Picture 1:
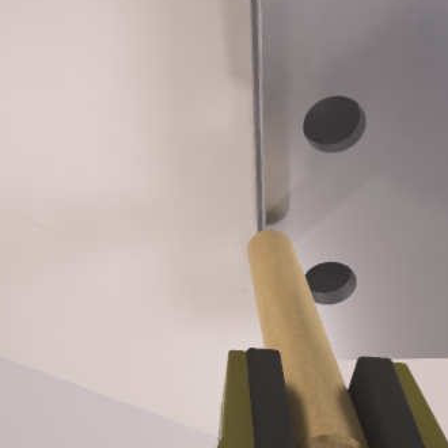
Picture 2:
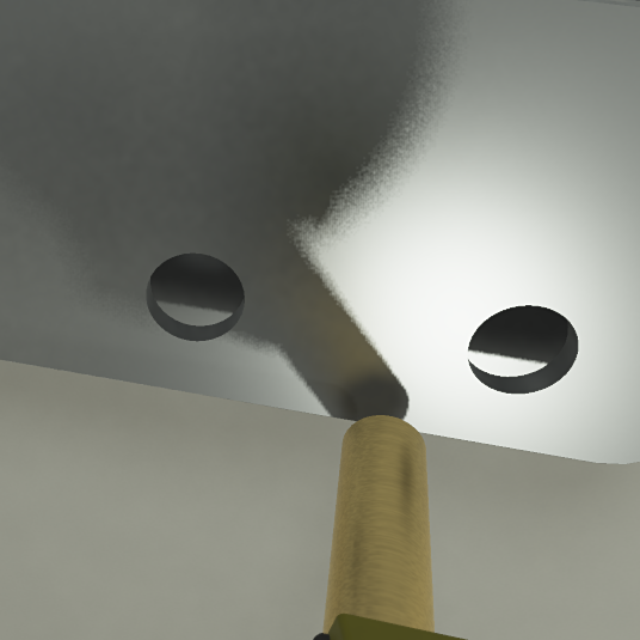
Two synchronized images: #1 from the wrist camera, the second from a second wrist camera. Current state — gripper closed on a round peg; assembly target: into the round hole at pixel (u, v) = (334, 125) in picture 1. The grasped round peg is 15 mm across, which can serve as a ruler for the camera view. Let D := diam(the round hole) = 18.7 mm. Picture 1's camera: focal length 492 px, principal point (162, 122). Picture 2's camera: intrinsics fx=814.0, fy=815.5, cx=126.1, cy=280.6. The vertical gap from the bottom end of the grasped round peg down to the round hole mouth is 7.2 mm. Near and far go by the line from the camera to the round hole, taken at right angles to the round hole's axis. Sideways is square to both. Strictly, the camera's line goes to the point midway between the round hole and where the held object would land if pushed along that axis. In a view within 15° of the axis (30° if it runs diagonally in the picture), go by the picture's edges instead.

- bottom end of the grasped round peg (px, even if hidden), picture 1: (269, 249)
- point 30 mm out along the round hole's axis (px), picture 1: (366, 171)
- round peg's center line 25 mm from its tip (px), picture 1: (282, 295)
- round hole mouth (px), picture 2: (194, 298)
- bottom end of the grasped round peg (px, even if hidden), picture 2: (383, 446)
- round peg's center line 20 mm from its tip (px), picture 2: (381, 517)
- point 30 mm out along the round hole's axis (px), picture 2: (177, 386)
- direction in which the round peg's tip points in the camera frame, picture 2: [0.29, -0.41, 0.86]
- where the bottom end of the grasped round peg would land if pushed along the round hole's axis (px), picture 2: (379, 424)
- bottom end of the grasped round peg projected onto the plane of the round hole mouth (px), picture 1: (267, 236)

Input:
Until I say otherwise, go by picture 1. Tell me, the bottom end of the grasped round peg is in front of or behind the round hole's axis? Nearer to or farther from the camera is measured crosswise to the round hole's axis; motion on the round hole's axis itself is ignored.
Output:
behind

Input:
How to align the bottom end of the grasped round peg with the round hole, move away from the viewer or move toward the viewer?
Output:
toward

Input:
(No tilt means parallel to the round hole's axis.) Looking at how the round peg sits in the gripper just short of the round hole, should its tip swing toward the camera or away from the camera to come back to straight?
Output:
Its tip should swing 7° toward the camera.

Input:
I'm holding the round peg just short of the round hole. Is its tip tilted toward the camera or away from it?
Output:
Away from the camera.

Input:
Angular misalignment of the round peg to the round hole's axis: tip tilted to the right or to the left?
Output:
left

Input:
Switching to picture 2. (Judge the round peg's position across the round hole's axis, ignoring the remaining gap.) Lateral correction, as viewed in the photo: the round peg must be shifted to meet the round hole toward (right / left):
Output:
Left

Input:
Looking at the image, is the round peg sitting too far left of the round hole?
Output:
No

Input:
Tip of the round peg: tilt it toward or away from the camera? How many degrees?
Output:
Toward, 2°

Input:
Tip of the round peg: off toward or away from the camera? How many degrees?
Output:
Away, 2°
